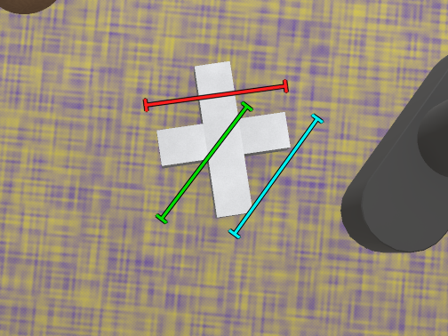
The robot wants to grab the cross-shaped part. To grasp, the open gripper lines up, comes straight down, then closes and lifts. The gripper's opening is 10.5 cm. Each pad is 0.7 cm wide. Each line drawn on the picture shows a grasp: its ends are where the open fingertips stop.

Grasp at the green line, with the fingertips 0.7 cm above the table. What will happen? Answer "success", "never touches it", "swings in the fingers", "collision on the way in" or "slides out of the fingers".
success
